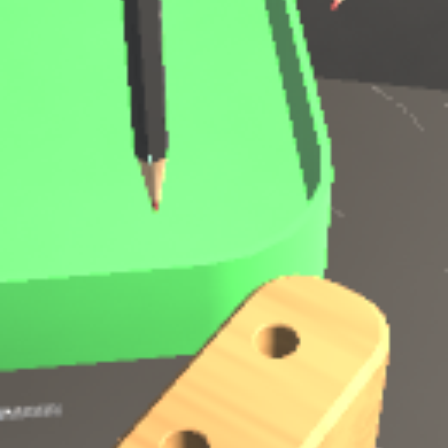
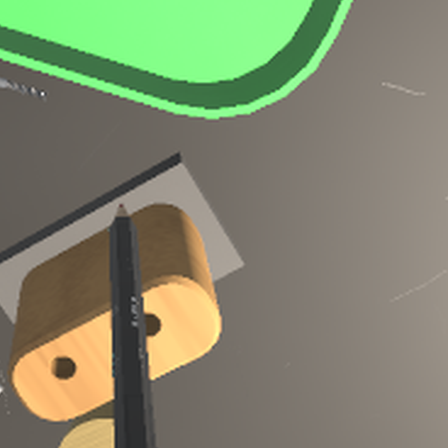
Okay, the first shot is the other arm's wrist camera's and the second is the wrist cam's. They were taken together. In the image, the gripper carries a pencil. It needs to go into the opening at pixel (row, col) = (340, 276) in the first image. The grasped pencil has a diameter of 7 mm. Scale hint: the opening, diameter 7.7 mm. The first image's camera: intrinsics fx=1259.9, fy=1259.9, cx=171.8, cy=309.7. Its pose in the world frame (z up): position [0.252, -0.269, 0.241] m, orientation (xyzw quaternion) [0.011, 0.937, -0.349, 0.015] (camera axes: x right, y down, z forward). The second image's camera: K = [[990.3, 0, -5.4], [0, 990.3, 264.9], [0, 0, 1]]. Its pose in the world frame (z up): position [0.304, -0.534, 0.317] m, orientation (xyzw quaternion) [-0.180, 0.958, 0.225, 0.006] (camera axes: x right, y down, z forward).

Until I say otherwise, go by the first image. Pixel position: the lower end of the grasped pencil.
(155, 212)

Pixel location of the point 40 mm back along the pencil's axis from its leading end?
(144, 46)

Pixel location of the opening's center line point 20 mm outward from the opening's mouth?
(279, 263)

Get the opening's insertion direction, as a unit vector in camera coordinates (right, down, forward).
[0.04, 0.65, 0.76]

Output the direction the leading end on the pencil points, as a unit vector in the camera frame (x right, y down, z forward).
[0.04, 0.65, 0.76]

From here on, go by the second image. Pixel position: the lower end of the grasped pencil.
(121, 204)

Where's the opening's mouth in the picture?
(146, 325)

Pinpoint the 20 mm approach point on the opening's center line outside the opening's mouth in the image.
(150, 361)

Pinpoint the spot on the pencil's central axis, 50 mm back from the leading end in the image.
(126, 288)

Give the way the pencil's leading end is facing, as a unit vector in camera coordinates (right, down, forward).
[0.09, -0.43, 0.90]

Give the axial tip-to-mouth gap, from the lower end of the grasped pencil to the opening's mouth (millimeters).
1.5 mm

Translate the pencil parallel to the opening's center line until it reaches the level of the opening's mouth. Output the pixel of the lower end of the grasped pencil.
(121, 202)

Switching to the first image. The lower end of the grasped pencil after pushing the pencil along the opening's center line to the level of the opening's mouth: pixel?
(155, 218)

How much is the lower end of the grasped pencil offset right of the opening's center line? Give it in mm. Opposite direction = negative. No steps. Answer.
-22.1

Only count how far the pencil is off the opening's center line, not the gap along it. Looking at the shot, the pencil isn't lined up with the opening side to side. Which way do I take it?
Right

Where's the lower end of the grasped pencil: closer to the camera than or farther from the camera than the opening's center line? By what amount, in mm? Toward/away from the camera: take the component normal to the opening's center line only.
Farther, 31.4 mm
